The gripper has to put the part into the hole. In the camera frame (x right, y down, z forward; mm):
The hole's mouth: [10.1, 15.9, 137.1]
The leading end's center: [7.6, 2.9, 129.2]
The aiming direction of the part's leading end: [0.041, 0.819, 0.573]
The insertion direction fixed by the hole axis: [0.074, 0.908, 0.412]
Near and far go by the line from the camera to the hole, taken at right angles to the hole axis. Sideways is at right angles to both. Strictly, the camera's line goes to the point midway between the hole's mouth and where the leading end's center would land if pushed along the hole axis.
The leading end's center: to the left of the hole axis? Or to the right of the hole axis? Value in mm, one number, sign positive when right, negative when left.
-1.3
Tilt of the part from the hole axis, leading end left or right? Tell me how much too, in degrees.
left, 2°
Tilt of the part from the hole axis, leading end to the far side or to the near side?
far side
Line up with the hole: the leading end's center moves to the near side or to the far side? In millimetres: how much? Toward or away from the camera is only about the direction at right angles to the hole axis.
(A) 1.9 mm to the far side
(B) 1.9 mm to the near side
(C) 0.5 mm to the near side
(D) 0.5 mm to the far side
A
